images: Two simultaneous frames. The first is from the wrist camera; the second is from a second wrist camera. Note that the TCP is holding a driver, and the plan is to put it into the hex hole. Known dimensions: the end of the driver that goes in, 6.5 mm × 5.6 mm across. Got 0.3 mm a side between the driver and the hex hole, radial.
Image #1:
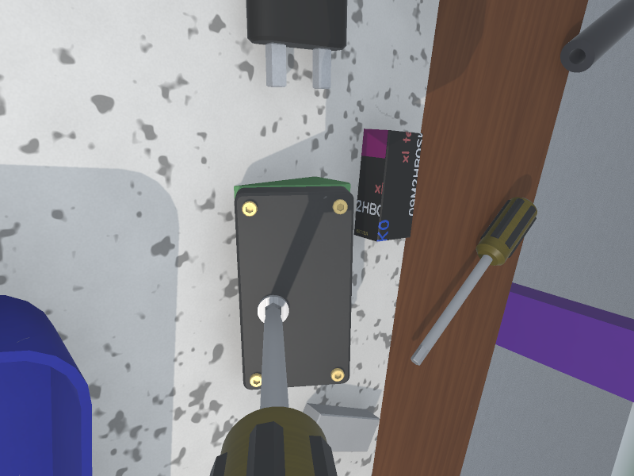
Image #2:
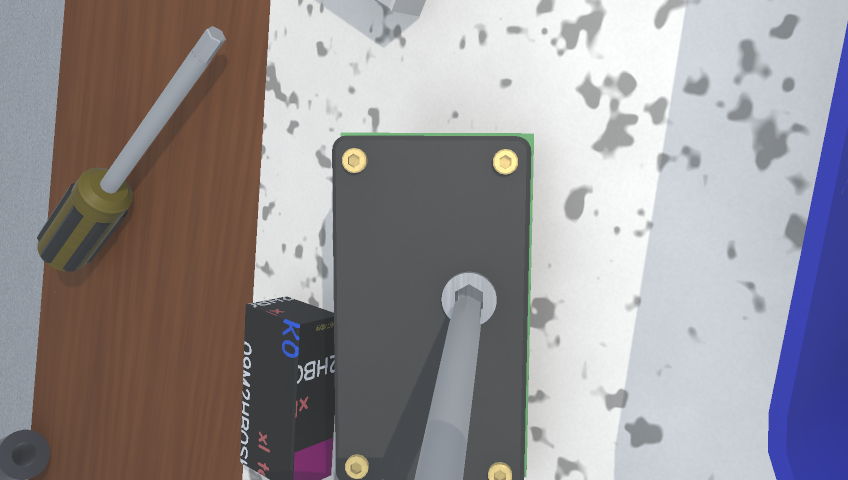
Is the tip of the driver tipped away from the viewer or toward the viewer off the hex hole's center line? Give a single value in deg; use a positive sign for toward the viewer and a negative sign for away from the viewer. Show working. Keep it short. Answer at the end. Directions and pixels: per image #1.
Tip at x=273, y=314
50 mm back along its center line: x=273, y=370
If it were straight, that would be at x=276, y=394
The difference has a component of 23.2 px toward the viewer
At about 3.23 px/mm, that's 23.2 / 3.23 = 7.2 mm
Its tail end leans asin(7.2 / 50) = 8° that way, so its tip points away from the viewer
=> -8
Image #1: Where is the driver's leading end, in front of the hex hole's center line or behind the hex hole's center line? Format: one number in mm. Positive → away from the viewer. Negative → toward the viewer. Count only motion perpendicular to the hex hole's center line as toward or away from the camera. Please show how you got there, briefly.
Image #1: tip at x=273, y=314, hex hole at x=273, y=311
Image #2: tip at x=467, y=308, hex hole at x=468, y=300
Let g be the gap along the axis, d the offset away from image #1's camera, and s the offset to the right in image #1
s ≈ -0.1 mm
In image #1 it looks 1.1 mm out along the axis: 0.43 g + 0.9 d = 1.1
In image #2 it looks 1.8 mm out along the axis: 0.22 g - 0.93 d + 0.29 s = 1.8
Solving: g = 4.5 mm, d = -0.9 mm
=> -0.9
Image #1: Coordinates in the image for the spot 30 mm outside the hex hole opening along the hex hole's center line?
x=274, y=351
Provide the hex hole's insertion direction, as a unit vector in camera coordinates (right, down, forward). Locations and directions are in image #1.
[-0.12, -0.27, 0.95]
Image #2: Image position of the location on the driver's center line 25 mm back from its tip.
x=459, y=356
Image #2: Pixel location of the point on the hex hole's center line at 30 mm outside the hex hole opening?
x=458, y=333
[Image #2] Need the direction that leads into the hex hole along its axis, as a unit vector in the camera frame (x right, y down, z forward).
[0.12, -0.13, 0.98]
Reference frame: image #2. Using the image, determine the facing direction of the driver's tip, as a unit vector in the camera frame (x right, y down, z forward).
[0.11, -0.27, 0.96]
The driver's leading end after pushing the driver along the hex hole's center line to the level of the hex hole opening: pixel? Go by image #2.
x=469, y=304
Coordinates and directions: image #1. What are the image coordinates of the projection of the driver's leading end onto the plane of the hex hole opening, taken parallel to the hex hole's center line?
x=273, y=308
